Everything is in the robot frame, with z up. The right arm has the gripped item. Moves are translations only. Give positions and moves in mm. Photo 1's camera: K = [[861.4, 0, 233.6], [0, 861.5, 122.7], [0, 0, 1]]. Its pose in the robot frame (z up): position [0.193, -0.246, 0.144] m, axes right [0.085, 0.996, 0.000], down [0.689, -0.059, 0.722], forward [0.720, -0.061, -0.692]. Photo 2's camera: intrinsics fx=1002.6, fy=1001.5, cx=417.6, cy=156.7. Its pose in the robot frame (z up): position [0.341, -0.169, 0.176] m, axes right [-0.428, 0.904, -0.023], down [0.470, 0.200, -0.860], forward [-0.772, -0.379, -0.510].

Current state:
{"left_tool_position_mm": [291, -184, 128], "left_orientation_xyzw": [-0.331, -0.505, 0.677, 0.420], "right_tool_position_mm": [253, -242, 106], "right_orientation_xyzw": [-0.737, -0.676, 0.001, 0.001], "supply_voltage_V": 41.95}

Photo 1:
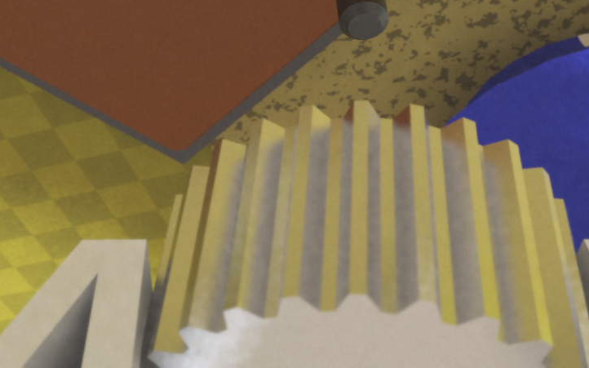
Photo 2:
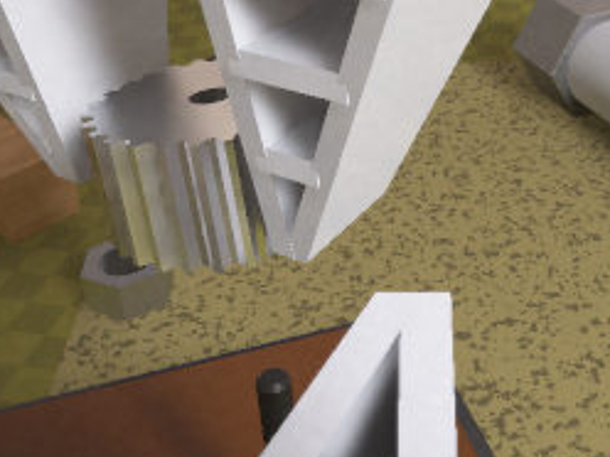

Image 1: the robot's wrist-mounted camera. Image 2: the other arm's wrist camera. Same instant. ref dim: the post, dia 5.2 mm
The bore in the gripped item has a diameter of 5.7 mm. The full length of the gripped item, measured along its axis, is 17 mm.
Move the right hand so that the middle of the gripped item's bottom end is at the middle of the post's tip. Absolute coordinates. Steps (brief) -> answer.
Now at [253, -242, 106]
Move by [0, 3, -28]
x: 253 + 0 = 253
y: -242 + 3 = -239
z: 106 - 28 = 78
So: [253, -239, 78]
